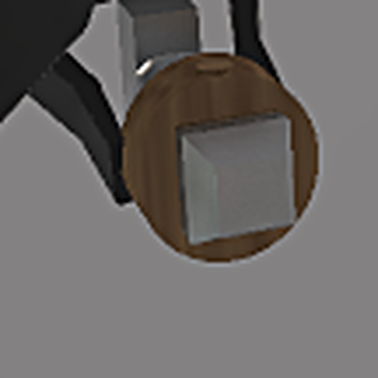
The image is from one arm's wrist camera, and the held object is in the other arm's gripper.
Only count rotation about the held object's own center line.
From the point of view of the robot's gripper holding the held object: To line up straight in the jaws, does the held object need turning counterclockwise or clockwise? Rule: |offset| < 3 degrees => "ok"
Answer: clockwise
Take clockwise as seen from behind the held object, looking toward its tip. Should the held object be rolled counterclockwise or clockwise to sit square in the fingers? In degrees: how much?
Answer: 6 degrees clockwise
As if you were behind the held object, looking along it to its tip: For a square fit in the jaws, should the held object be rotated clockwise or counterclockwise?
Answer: clockwise
